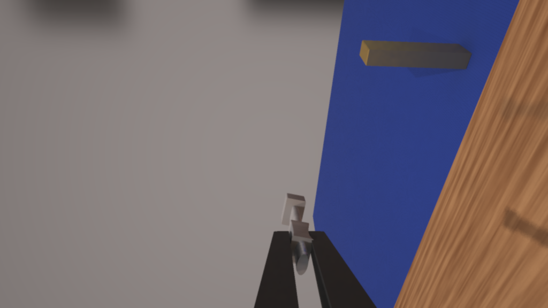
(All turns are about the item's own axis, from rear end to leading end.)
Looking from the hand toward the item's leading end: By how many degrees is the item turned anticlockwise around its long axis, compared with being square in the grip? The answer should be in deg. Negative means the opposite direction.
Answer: -11

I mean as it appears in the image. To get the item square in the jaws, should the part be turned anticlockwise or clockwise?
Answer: anticlockwise
